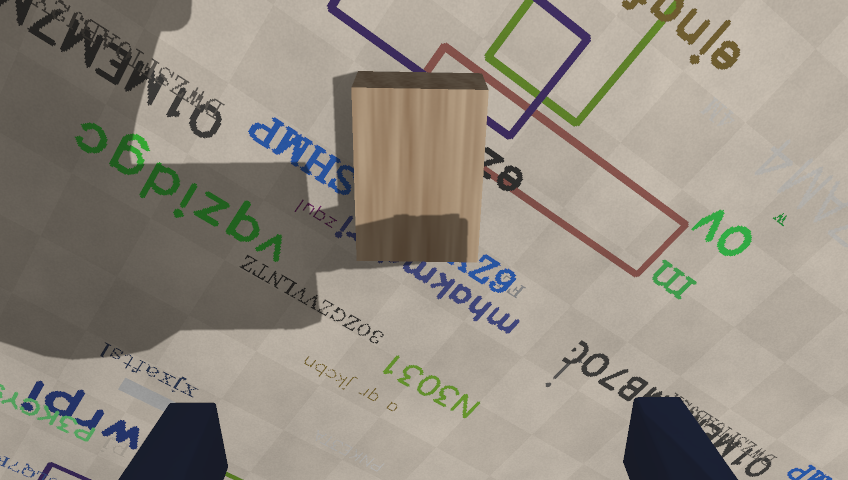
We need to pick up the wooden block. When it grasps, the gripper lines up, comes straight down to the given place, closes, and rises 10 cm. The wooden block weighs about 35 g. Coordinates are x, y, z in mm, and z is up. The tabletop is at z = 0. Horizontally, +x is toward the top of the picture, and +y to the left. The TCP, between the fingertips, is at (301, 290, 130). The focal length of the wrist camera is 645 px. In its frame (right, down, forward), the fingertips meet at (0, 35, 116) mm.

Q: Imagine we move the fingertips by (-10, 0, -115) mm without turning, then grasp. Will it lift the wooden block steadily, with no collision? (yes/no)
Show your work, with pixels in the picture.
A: Open fingertips: (318, 220) and (529, 218)
Their height above the table: 15 mm
Way in: clear.
The fingers overlap it by 8 mm from their tips.
Width at the pads: 40 mm
Once gripped, the pads press on it head-on.
Weight: about 35 g
Center of mass: (418, 168), 18 mm horizontally from the middle of where it's gripped
The pads can hold that.
Answer: yes
